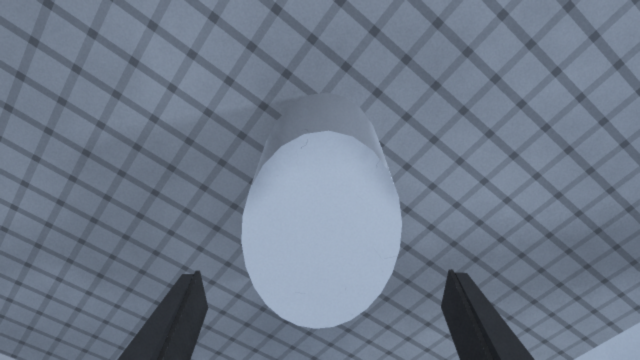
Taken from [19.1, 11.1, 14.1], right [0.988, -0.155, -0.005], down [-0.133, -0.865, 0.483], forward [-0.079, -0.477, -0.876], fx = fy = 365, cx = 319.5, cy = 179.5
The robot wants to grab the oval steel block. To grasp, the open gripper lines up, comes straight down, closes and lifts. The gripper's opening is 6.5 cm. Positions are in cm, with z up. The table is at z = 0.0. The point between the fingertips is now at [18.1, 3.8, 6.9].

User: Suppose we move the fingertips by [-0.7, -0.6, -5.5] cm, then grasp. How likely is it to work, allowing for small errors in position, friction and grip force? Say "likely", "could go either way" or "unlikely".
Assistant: could go either way

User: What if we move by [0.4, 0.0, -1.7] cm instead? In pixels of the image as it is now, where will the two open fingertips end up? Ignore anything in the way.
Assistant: [233, 246] and [442, 245]

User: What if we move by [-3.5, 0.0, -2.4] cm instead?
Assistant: [124, 247] and [316, 246]

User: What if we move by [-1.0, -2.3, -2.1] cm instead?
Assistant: [213, 294] and [397, 293]

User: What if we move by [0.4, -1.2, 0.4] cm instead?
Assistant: [226, 329] and [461, 328]
